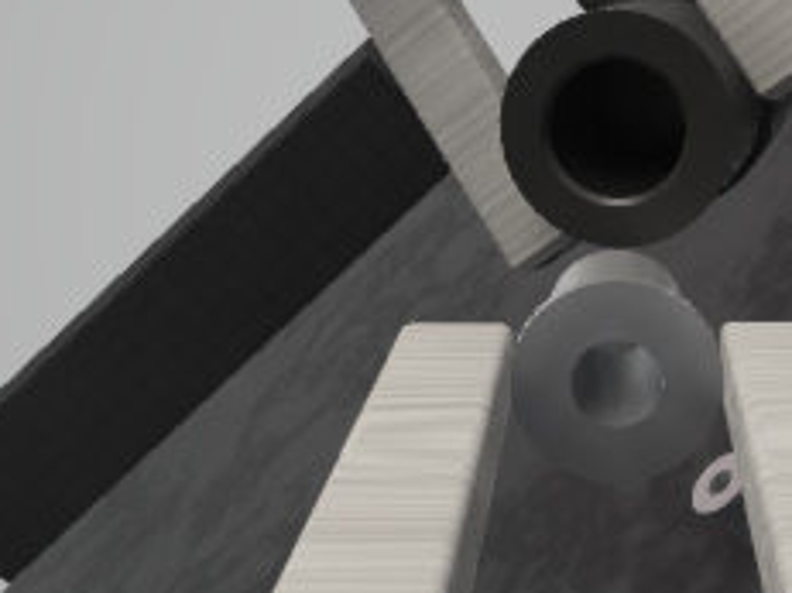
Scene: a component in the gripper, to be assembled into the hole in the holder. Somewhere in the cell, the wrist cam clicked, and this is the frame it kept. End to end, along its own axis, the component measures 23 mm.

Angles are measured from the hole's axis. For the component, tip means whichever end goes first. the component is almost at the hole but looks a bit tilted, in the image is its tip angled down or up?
its tip is angled up.
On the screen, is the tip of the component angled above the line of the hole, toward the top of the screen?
Yes
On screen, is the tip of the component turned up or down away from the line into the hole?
up
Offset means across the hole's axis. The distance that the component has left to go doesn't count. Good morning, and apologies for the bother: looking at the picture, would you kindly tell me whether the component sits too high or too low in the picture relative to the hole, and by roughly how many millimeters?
Too low, by 23.1 mm
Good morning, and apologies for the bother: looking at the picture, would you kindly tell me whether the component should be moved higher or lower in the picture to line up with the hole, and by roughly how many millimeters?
Higher, by 23.1 mm
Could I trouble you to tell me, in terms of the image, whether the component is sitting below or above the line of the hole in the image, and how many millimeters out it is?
Below, 23.1 mm
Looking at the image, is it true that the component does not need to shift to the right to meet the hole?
Yes
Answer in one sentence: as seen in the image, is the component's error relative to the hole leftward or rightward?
Its error is rightward.
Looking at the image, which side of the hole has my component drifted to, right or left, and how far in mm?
Right, 1.3 mm
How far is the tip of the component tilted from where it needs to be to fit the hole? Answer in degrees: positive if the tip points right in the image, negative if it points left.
-14°
